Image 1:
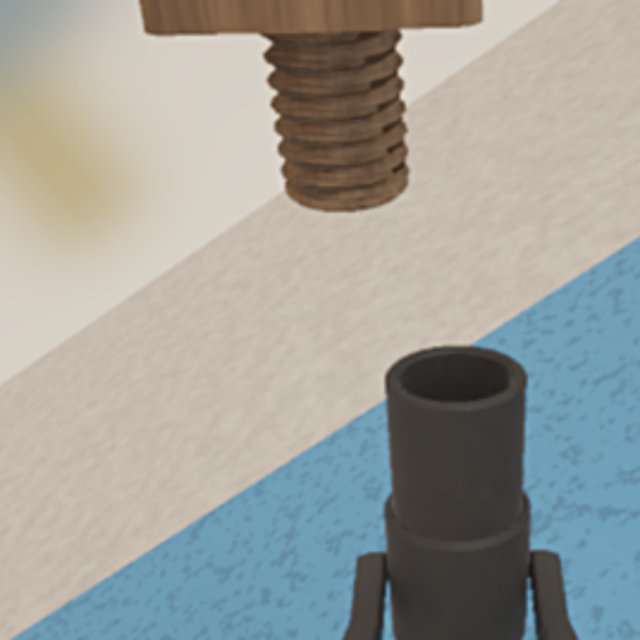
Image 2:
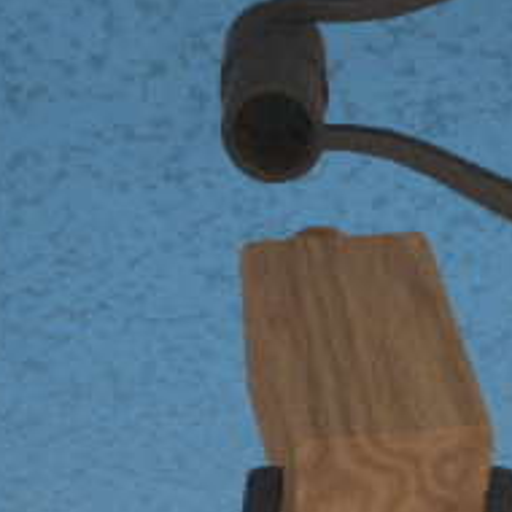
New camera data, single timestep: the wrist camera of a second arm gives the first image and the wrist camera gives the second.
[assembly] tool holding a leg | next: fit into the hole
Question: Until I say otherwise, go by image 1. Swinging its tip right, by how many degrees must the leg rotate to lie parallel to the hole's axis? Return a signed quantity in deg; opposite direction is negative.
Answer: -1
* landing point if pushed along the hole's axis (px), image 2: x=314, y=195
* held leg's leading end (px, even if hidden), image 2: x=317, y=260
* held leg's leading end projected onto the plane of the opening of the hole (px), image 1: x=364, y=401
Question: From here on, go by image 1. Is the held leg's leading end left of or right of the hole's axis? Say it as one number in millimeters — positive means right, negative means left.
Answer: -14
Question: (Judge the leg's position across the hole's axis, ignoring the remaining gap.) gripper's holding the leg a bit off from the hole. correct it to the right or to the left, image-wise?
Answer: to the right
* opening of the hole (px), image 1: x=455, y=374
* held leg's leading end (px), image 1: x=347, y=186
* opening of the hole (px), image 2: x=273, y=134
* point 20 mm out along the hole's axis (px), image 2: x=272, y=175
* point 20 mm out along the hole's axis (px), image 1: x=453, y=239
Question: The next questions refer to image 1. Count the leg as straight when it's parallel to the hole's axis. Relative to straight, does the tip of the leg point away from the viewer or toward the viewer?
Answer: away
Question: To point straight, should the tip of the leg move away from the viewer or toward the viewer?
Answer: toward
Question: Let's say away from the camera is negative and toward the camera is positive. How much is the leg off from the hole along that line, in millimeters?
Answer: +8 mm
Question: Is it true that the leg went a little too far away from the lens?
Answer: No
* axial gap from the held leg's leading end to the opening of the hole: 30 mm
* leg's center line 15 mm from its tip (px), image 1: x=333, y=54
